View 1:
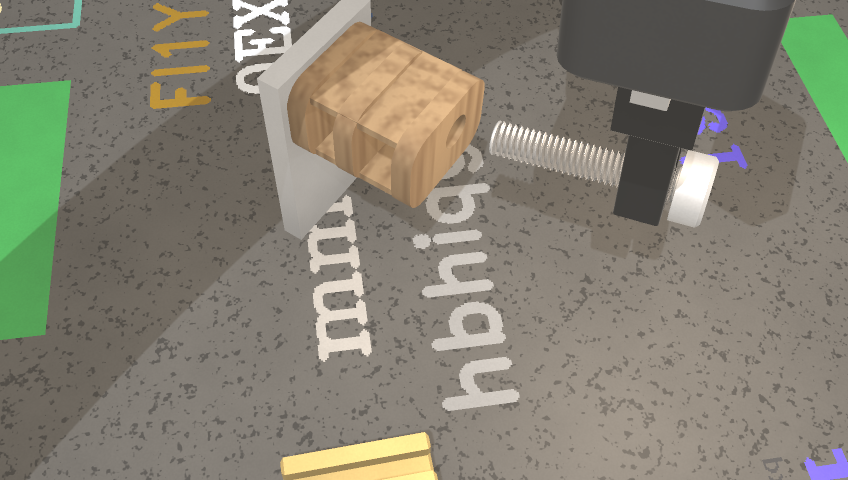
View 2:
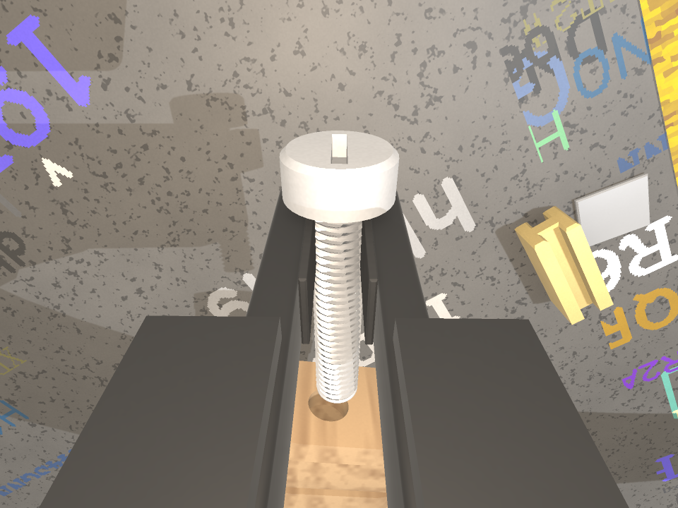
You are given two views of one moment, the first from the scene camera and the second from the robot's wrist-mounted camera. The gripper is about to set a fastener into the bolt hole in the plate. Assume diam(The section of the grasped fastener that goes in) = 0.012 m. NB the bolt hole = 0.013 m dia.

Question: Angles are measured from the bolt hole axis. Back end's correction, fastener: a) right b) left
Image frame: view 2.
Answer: a
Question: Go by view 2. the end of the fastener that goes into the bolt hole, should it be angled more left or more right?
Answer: left
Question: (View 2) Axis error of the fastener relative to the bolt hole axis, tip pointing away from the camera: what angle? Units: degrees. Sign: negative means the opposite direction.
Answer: 8
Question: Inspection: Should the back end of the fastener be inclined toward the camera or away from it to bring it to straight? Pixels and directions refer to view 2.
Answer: The back end should be inclined 8° away from the camera.
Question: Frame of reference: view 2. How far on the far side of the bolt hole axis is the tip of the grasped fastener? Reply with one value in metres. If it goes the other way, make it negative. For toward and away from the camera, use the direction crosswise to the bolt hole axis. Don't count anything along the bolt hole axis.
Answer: -0.006
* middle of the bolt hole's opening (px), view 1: (455, 131)
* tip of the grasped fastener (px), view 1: (494, 137)
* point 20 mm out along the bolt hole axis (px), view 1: (506, 157)
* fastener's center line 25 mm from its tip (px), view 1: (567, 156)
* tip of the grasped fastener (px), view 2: (337, 386)
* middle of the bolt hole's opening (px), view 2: (328, 404)
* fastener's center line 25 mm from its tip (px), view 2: (337, 322)
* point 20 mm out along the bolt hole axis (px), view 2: (339, 356)
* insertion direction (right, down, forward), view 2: [-0.18, 0.87, 0.47]
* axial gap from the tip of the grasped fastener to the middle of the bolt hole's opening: 0.015 m
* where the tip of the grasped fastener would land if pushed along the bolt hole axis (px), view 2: (328, 421)
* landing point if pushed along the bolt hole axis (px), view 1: (457, 118)
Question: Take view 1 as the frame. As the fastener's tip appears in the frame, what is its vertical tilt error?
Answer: Tip tilted down
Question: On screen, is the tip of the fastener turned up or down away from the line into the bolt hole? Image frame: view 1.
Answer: down
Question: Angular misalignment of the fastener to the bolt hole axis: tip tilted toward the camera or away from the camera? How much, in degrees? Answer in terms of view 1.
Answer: toward, 2 deg
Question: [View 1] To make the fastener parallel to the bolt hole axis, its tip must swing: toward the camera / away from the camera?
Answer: away
